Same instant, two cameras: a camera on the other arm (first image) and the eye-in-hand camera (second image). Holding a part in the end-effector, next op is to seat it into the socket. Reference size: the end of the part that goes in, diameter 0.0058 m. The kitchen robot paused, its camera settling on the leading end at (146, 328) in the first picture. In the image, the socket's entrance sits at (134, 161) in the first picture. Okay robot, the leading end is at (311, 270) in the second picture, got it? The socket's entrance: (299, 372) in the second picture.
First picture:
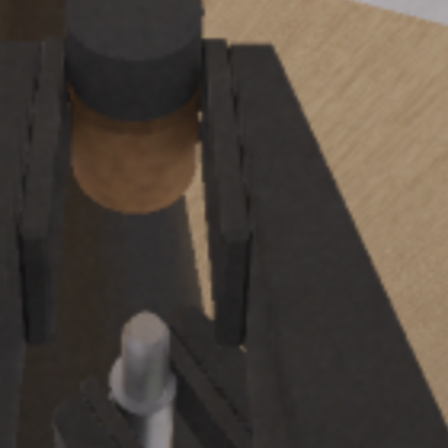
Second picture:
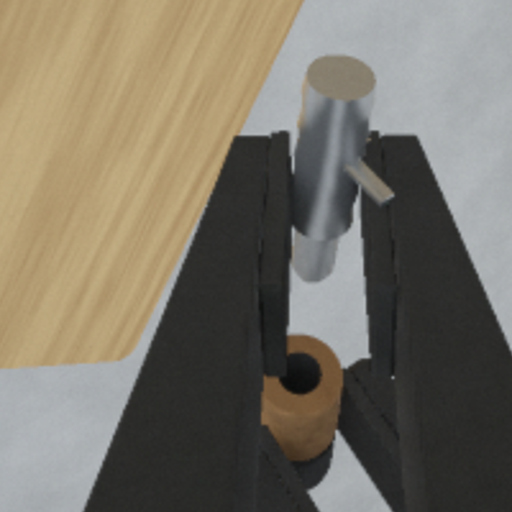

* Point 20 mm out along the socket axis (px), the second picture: (307, 289)
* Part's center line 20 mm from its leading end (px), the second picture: (328, 161)
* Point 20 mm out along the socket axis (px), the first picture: (134, 273)
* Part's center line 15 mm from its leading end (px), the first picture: (142, 398)
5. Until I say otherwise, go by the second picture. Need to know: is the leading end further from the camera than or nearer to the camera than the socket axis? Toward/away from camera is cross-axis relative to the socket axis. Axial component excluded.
Nearer
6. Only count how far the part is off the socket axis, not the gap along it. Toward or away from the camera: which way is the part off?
Toward the camera
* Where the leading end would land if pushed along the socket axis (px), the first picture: (148, 178)
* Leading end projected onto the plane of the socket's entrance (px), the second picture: (300, 389)
